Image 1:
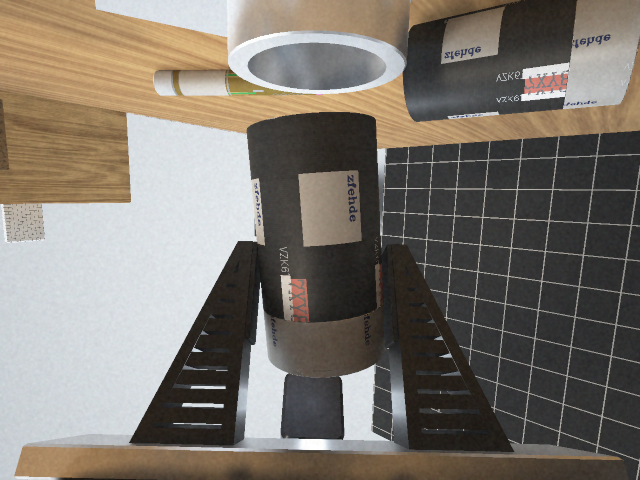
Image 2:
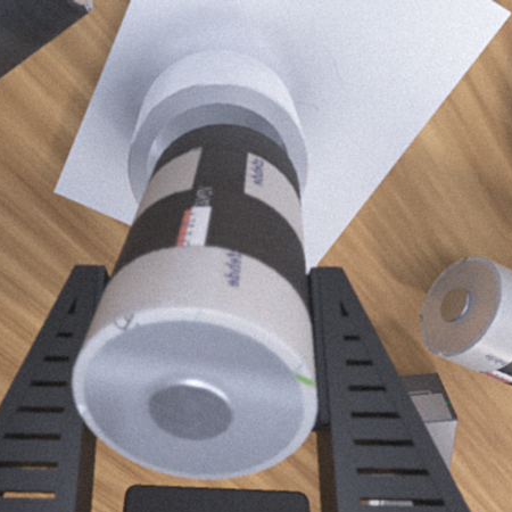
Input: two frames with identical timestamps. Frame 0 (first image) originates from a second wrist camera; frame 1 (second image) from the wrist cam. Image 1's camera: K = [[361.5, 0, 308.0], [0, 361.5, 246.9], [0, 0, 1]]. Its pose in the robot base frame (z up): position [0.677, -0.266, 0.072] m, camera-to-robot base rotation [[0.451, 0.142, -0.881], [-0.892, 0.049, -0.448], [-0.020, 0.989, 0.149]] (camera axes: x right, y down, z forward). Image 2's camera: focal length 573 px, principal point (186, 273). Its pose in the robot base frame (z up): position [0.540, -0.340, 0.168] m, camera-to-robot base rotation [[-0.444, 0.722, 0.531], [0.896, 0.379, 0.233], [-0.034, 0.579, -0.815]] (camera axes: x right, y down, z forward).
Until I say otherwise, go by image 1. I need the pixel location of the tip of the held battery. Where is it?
(310, 125)

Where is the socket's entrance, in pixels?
(316, 70)

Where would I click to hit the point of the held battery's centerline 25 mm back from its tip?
(317, 222)

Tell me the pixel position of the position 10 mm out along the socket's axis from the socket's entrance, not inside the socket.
(315, 112)

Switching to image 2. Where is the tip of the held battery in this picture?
(224, 195)

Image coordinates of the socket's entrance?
(217, 173)

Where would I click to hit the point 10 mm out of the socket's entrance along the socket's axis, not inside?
(218, 192)

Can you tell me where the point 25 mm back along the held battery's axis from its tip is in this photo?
(214, 257)

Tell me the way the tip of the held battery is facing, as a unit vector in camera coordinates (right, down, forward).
[0.12, -0.57, 0.81]

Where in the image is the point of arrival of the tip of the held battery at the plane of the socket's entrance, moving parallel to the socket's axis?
(222, 169)

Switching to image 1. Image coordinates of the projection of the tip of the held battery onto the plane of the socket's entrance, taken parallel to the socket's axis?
(311, 71)

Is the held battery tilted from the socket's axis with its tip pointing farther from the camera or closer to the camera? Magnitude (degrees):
0.2° closer

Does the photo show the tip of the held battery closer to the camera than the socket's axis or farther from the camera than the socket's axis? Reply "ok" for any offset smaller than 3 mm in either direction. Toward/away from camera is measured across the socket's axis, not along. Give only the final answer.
ok

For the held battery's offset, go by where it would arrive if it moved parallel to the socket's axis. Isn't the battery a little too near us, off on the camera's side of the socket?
No

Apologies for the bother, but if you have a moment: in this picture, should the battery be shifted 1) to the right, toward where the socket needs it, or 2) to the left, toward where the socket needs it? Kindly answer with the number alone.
1

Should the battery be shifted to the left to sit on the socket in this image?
No

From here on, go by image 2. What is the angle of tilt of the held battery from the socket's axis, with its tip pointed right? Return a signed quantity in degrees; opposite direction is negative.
5.2

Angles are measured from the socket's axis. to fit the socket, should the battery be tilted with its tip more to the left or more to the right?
left
